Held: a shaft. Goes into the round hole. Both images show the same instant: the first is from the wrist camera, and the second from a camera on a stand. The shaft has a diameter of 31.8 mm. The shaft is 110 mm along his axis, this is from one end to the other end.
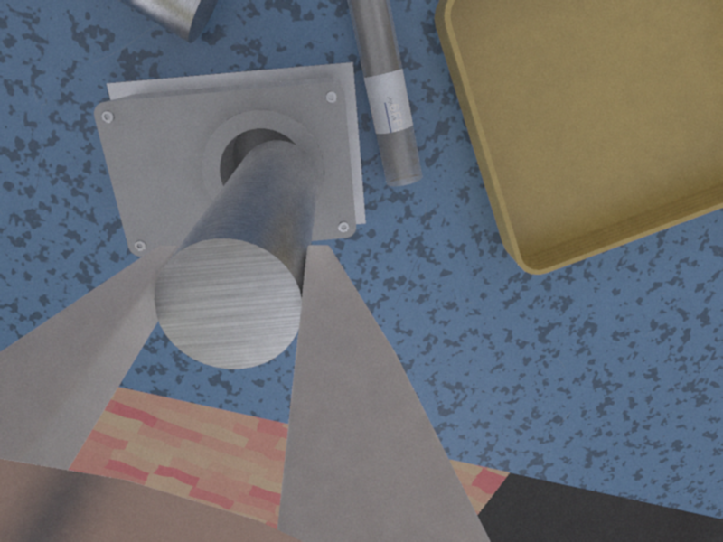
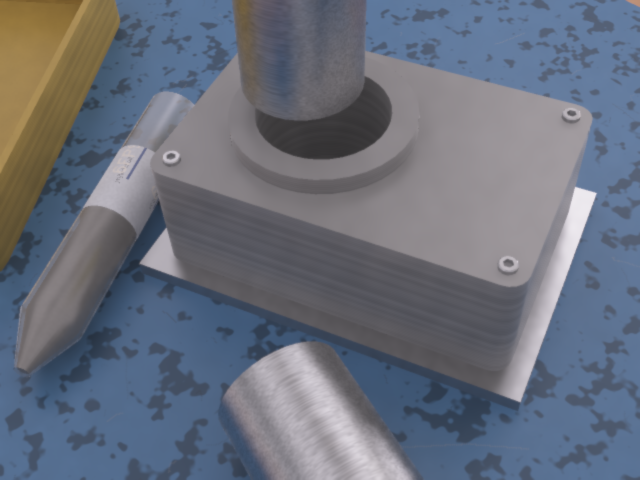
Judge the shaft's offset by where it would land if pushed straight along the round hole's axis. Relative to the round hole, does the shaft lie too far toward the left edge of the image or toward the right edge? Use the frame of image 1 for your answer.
It lies too far toward the right edge.

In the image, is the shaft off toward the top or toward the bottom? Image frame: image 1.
Bottom

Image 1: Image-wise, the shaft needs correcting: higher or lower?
Higher

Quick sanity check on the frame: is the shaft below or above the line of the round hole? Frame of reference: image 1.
Below
